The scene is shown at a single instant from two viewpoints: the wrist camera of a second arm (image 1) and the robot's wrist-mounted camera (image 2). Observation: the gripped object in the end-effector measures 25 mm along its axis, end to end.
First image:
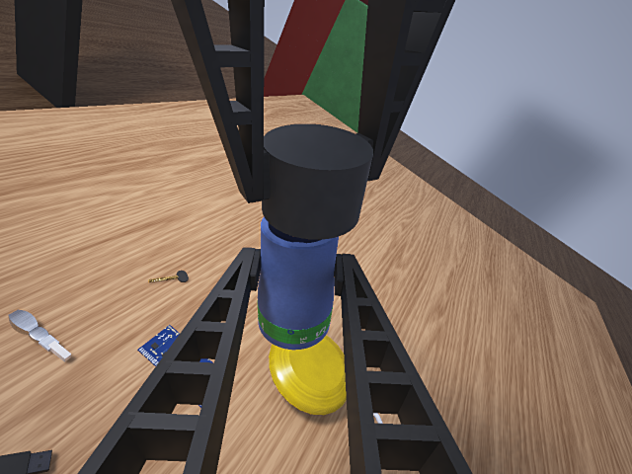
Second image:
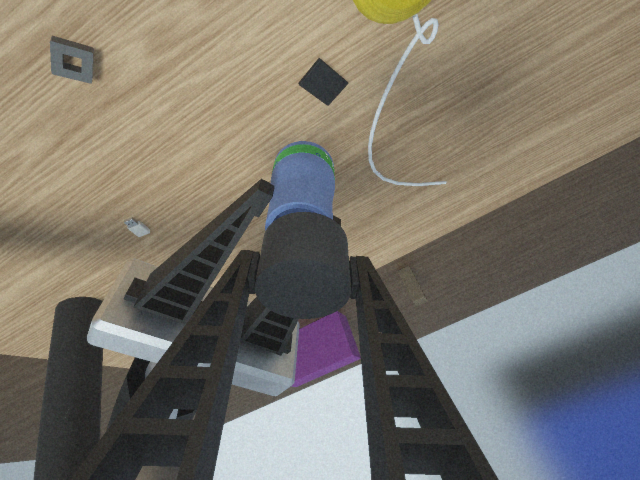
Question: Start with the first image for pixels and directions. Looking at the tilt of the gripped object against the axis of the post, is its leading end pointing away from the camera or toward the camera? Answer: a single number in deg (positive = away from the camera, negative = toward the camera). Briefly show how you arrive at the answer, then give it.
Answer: If it were straight, the gripped object would be seen about 59° from end-on
It's seen about 57° from end-on
Its tail end leans 59 - 57 = 2° toward the camera, so its leading end points away from the camera
Answer: 2

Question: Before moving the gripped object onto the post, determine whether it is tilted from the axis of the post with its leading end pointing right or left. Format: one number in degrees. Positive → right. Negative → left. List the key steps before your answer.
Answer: Leading end at (310, 209)
20 mm back along its center line: (316, 159)
If it were straight, that would be at (315, 158)
The difference has a component of 1.4 px right
At about 3.0 px/mm, that's 1.4 / 3.0 = 0.5 mm
Its tail end leans asin(0.5 / 20) = 1° that way, so its leading end points left
Answer: -1

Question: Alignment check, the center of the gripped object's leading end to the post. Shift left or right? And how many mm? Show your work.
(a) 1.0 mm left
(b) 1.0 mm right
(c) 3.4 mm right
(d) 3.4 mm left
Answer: Leading end at (310, 209), post at (300, 223)
Gap along the axis ≈ 6.5 mm
Pushed straight on, it lands at (309, 224)
Its miss has a component of 9.0 px right
Scale that way ≈ 2.65 px/mm
Offset = 9.0 / 2.65 = 3.4 mm
Answer: d
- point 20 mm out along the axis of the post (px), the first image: (303, 175)
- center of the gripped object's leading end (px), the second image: (305, 243)
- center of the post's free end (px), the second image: (299, 230)
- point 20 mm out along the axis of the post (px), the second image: (296, 263)
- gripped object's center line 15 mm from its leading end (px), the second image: (304, 270)
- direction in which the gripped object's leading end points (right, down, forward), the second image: [0.01, -0.68, 0.73]
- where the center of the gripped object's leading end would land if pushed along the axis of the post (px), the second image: (306, 233)
